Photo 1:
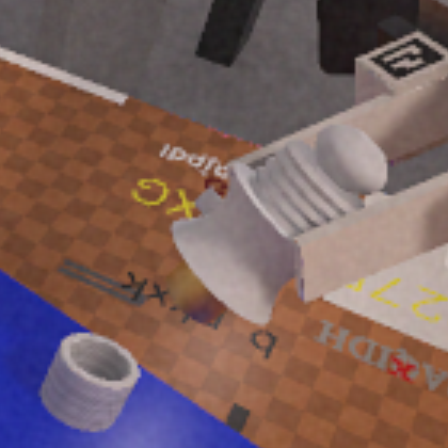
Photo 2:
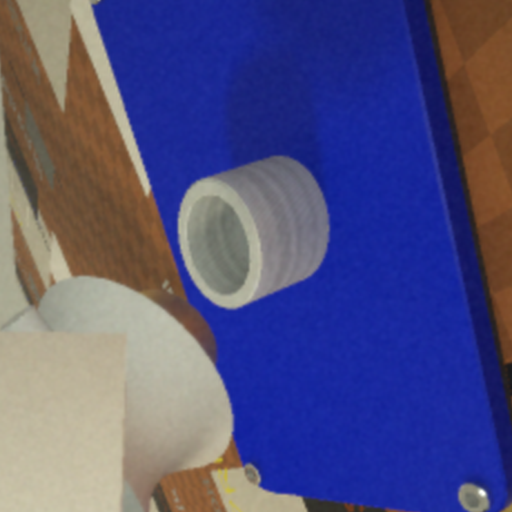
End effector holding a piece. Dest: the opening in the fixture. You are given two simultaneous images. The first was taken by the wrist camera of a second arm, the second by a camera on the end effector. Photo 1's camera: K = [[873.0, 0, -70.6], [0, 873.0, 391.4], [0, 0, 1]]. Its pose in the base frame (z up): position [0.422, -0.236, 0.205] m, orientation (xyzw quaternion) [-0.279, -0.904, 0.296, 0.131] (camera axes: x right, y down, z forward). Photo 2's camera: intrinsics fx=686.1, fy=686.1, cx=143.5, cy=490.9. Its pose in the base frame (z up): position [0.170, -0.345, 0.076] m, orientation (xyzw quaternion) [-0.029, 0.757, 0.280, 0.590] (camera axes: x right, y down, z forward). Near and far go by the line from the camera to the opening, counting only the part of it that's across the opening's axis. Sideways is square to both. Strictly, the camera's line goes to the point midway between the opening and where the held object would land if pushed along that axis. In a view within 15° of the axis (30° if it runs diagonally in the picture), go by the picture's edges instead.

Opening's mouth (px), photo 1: (100, 358)
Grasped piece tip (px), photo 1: (187, 300)
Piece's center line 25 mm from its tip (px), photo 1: (265, 233)
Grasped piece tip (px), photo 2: (172, 335)
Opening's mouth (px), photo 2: (215, 246)
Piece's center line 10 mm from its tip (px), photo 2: (134, 375)
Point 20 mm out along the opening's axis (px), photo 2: (122, 281)
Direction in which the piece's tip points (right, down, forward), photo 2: [0.56, -0.69, 0.46]
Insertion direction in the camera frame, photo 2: [0.81, -0.43, 0.40]
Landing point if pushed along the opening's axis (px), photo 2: (277, 290)
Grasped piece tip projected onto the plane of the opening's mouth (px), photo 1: (152, 363)

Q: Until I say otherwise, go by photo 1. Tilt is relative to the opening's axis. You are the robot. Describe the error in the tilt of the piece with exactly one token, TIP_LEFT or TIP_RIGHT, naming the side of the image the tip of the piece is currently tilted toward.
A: TIP_LEFT

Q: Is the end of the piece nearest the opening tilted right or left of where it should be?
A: left

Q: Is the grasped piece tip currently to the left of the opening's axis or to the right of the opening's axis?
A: Right

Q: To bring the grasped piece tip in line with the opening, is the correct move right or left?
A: Left

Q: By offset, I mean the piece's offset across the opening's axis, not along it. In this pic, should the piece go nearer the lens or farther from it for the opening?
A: Nearer

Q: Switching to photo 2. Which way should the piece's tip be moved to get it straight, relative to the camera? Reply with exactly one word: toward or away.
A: toward

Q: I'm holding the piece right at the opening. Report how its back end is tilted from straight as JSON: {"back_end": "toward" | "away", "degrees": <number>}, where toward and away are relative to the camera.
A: {"back_end": "toward", "degrees": 11}

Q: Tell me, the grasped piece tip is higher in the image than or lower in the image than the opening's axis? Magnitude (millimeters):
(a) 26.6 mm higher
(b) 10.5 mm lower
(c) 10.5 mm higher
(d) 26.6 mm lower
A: b

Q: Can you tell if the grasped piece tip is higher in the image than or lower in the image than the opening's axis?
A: Lower
